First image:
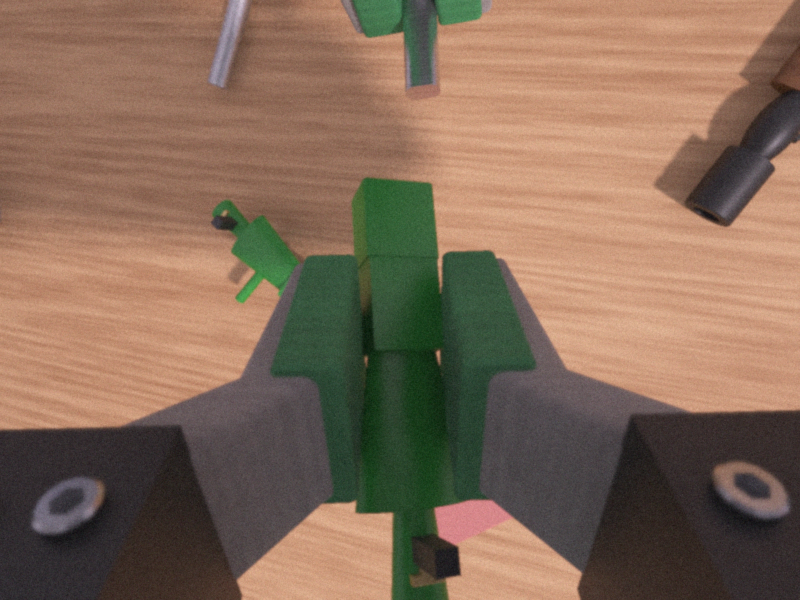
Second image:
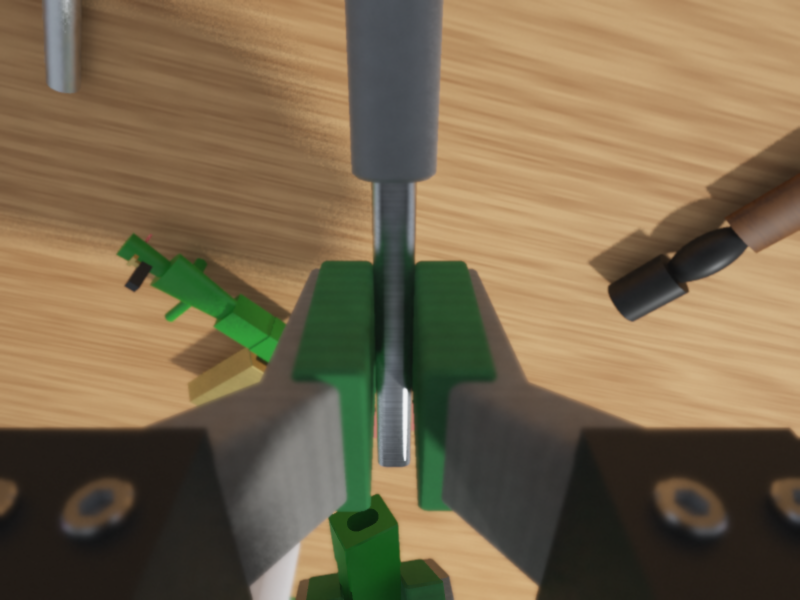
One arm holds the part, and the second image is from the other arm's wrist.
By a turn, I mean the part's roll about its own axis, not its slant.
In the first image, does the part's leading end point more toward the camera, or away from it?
Away
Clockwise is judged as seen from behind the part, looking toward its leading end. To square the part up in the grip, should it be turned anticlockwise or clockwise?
Anticlockwise
